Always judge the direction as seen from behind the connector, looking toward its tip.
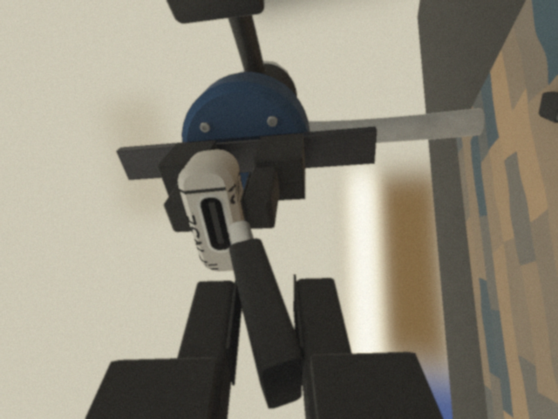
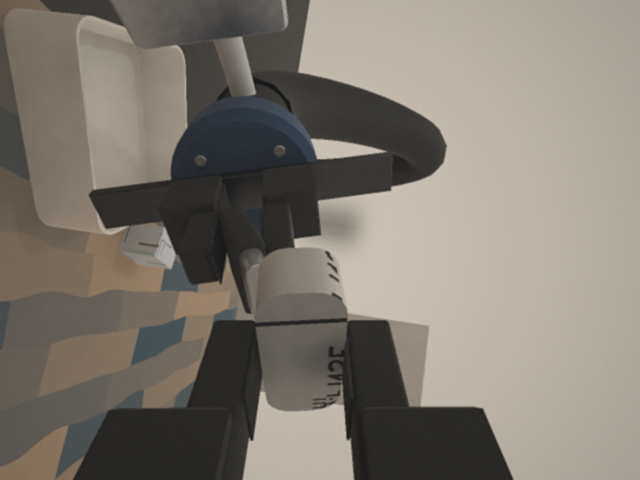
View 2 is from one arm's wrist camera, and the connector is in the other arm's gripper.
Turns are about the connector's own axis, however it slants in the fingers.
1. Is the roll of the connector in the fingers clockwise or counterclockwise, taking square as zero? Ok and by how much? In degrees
counterclockwise, 2°
